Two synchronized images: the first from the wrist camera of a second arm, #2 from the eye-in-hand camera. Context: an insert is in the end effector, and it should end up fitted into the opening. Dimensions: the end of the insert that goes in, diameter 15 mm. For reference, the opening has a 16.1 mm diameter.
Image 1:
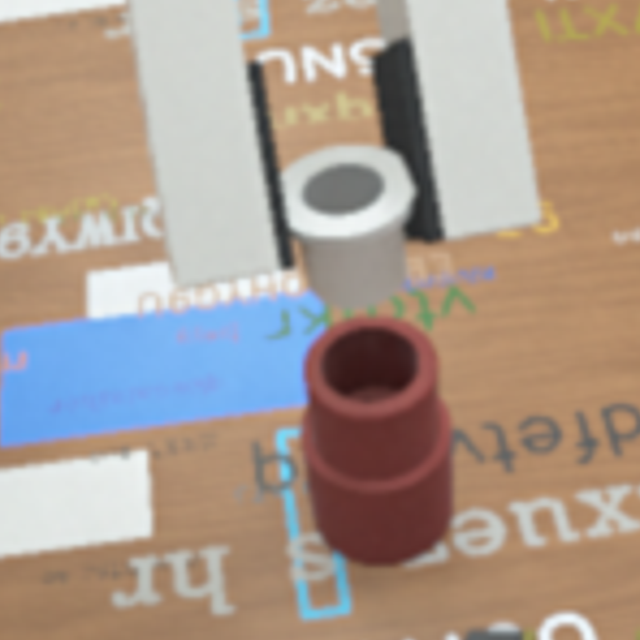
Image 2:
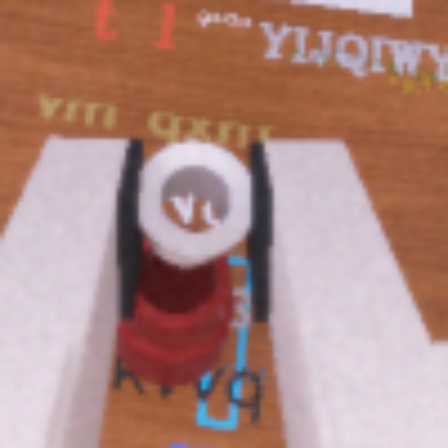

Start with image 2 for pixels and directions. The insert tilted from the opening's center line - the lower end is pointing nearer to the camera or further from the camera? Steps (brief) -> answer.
Lower end at (186, 226)
10 mm back along its center line: (192, 209)
If it were straight, that would be at (189, 204)
The difference has a component of 4.5 px nearer to the camera
At about 5.33 px/mm, that's 4.5 / 5.33 = 0.8 mm
Its upper end leans asin(0.8 / 10) = 5° that way, so its lower end points further from the camera
Answer: Further
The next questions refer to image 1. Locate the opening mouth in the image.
(370, 363)
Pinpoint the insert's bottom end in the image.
(357, 274)
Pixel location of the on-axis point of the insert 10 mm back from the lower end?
(348, 222)
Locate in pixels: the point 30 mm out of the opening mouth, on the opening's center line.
(359, 229)
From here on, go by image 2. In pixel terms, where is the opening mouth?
(176, 275)
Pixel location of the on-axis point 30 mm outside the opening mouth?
(181, 218)
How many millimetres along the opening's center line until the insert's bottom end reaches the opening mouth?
22.6 mm
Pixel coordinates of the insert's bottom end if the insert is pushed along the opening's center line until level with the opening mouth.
(182, 268)
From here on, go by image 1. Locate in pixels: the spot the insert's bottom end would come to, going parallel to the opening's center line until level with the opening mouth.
(365, 372)
